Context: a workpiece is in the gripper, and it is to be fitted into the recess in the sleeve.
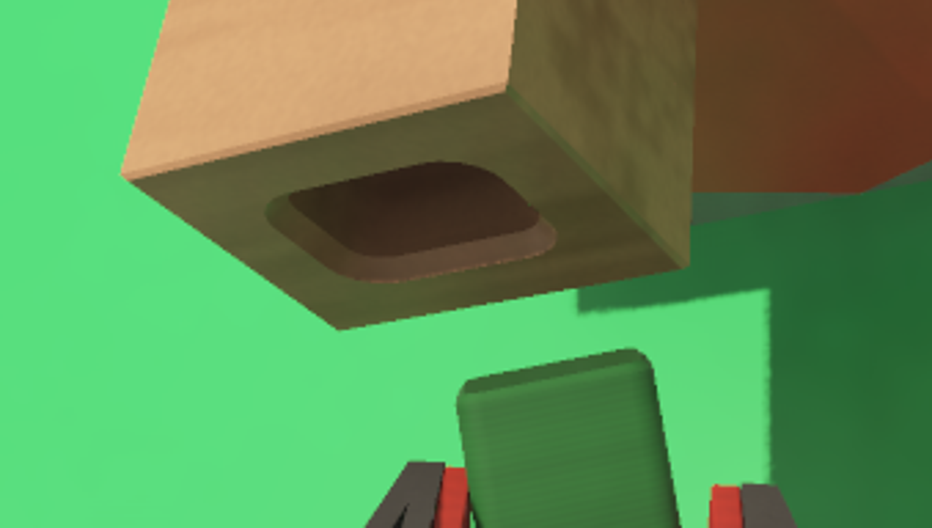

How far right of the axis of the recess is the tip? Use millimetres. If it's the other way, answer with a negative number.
+11
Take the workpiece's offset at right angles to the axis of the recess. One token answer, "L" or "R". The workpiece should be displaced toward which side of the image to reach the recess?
L
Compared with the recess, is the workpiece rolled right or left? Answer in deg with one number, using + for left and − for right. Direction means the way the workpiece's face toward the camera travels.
-29.1
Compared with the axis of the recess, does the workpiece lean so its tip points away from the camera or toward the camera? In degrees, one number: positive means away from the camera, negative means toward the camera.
-29.6
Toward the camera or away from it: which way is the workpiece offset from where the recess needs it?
Away
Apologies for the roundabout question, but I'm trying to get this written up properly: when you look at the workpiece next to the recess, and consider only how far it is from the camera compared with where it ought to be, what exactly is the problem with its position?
It's too far from the camera
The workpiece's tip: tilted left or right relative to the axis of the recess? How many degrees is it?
Left, 16.1°
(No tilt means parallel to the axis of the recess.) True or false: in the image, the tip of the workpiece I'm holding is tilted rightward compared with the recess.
False
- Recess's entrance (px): (411, 226)
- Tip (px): (552, 370)
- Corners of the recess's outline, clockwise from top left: (269, 209), (466, 165), (551, 243), (362, 279)
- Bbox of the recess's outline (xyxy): [269, 165, 551, 279]
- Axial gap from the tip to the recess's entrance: 4 mm
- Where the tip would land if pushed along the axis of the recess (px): (556, 323)
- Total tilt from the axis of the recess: 33.3°
